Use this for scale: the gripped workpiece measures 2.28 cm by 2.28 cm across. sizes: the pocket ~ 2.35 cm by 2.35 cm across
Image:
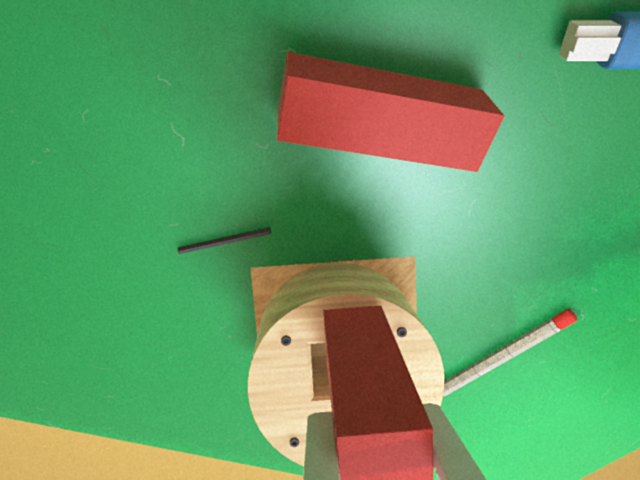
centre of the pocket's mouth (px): (340, 369)
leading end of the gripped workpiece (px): (353, 333)
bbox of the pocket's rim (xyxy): [309, 340, 370, 398]
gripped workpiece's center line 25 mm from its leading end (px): (361, 366)
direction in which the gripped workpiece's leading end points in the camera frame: [-0.04, -0.26, 0.97]
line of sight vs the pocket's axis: 28°
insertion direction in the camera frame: [-0.04, -0.21, 0.98]
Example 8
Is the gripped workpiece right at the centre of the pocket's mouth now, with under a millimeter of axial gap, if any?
yes
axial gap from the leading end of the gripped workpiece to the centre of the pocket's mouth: 0.8 mm
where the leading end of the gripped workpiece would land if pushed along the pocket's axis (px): (353, 333)
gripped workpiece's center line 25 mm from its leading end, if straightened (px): (361, 363)
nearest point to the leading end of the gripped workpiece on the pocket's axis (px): (340, 370)
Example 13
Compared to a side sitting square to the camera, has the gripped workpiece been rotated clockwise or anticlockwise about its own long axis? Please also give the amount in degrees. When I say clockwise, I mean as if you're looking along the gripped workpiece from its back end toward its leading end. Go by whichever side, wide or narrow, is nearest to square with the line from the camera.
9° clockwise
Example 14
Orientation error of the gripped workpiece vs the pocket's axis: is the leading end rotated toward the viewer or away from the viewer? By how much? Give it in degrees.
3° toward
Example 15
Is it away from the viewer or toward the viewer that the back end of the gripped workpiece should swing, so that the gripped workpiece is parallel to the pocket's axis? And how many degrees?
3° toward
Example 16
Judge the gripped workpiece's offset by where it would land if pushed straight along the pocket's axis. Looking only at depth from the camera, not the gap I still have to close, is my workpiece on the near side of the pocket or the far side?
It's on the near side.
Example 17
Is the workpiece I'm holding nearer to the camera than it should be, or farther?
It's nearer than it should be.
